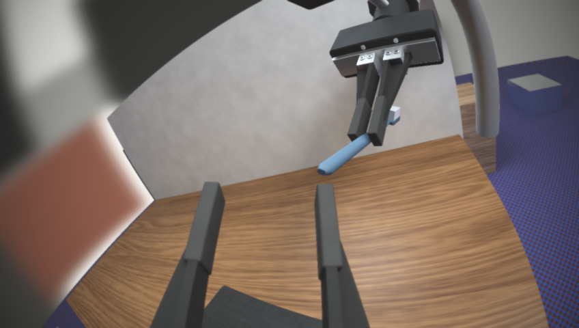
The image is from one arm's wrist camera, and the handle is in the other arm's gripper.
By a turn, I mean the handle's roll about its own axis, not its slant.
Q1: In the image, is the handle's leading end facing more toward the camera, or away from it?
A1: toward
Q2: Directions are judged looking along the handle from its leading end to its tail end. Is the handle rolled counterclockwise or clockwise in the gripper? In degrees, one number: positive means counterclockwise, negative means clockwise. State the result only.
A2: -17.5
